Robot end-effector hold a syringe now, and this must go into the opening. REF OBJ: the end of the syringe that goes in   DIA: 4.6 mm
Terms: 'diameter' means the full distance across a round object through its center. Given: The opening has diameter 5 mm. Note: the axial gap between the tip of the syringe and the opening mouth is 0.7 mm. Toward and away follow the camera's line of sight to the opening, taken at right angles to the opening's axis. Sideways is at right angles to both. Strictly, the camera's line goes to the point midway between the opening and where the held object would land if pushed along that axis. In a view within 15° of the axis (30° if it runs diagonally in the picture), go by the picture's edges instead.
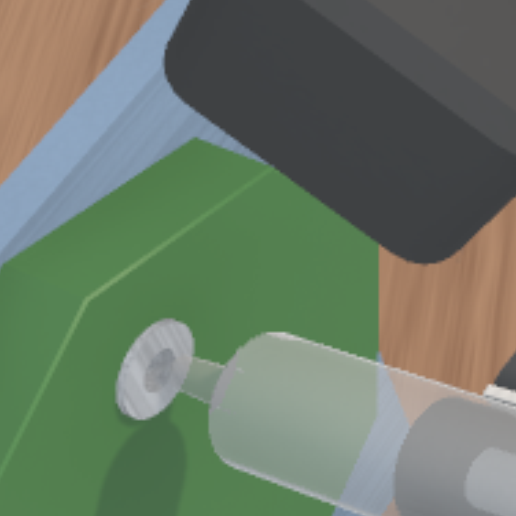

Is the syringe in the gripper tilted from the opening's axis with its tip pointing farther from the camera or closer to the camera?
farther
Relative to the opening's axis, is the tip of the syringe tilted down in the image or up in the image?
down
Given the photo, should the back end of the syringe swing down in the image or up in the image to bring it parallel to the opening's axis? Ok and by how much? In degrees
down, 3 degrees
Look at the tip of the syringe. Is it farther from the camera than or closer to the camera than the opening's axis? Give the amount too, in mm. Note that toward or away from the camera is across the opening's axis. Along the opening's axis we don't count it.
farther, 3 mm
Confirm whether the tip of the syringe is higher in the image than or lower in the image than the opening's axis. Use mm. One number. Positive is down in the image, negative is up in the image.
-1
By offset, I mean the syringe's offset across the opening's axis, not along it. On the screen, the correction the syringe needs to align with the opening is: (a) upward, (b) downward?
(b) downward
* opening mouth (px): [159, 370]
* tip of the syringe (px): [181, 372]
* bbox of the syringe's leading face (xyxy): [168, 355, 194, 389]
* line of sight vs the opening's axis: 58 degrees
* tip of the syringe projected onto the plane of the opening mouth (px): [176, 370]
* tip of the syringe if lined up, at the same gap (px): [165, 373]
